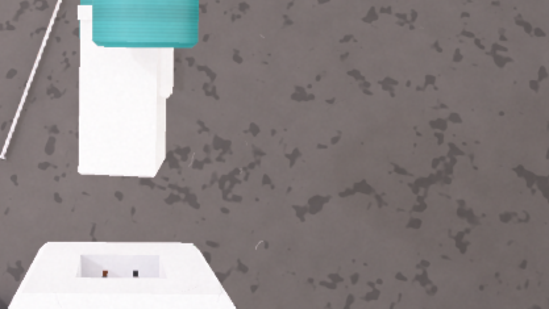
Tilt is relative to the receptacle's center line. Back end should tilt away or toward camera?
away

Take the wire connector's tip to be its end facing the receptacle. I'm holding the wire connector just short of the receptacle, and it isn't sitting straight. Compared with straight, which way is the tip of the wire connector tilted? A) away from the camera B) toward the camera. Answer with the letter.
A

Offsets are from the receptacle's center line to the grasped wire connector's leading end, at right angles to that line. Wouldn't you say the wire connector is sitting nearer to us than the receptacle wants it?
No

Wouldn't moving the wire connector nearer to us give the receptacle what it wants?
Yes

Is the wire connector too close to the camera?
No.
